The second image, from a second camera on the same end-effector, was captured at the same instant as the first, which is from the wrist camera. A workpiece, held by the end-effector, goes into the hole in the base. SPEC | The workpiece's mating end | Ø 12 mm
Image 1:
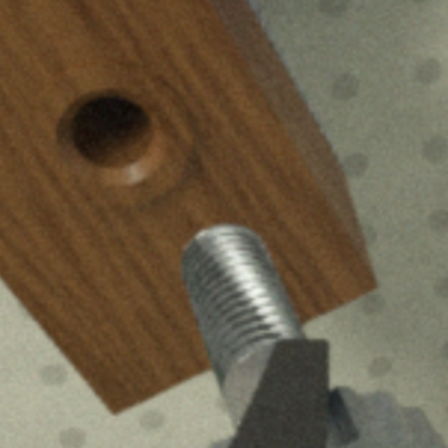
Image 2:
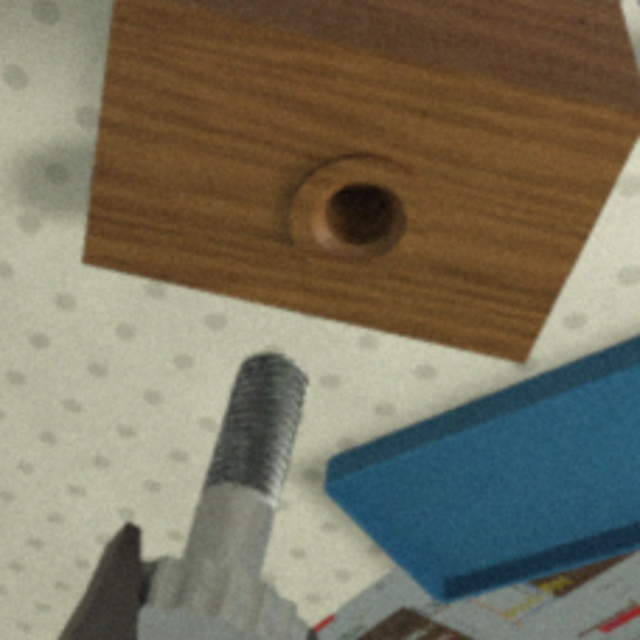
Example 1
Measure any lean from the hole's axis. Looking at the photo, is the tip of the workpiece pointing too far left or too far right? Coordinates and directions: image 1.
It's pointing too far left.

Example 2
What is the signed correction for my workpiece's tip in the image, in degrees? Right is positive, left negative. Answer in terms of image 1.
9°

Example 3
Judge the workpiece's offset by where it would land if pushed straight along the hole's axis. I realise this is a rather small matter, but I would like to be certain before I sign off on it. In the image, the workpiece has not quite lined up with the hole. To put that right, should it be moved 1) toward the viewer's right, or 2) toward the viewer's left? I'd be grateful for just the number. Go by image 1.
2

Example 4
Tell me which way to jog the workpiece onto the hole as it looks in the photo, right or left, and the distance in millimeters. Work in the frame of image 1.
Left, 14.9 millimeters

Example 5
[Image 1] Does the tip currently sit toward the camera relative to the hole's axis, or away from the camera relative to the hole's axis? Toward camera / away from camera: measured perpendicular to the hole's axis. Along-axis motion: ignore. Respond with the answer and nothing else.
Away

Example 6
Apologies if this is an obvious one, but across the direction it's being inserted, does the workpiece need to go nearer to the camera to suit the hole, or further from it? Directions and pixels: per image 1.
nearer

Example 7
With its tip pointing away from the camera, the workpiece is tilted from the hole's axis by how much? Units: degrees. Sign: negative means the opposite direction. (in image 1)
-1

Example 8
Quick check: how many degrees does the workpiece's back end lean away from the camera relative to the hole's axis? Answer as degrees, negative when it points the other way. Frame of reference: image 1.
1
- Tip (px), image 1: (223, 260)
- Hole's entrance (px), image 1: (112, 138)
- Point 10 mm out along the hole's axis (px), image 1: (111, 168)
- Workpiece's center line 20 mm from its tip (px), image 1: (256, 345)
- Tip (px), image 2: (273, 376)
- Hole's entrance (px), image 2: (359, 221)
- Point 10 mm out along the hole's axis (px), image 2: (356, 254)
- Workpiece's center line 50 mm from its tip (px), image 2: (202, 633)
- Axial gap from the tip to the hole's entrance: 31.7 mm
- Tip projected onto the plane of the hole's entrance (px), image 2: (289, 263)
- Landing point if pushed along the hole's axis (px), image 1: (211, 153)

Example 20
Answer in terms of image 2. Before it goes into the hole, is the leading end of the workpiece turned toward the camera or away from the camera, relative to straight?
toward

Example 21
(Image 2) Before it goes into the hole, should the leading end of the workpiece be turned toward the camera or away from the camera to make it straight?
away
